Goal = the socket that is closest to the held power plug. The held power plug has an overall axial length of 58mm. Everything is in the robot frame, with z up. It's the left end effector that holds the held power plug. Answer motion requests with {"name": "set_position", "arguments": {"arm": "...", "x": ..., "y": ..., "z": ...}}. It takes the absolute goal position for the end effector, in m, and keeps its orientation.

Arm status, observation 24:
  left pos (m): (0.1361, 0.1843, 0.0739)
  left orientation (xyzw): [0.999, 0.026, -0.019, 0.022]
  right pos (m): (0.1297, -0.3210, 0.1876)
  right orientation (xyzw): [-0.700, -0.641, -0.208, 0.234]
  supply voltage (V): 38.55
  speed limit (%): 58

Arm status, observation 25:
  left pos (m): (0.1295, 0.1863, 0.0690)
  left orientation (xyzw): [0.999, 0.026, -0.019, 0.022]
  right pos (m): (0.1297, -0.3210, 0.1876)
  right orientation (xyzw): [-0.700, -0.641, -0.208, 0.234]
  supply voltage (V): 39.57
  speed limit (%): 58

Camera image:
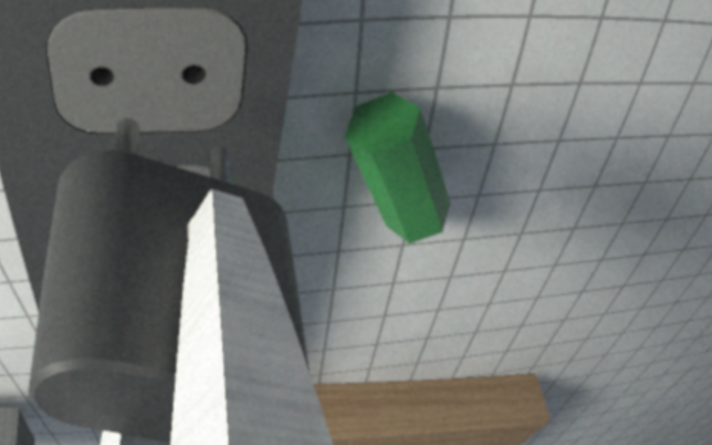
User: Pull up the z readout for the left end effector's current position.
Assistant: 0.0690
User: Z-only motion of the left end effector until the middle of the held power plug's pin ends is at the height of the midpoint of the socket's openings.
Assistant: {"name": "set_position", "arguments": {"arm": "left", "x": 0.1295, "y": 0.1863, "z": 0.0524}}
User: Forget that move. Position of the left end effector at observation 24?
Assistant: (0.1361, 0.1843, 0.0739)
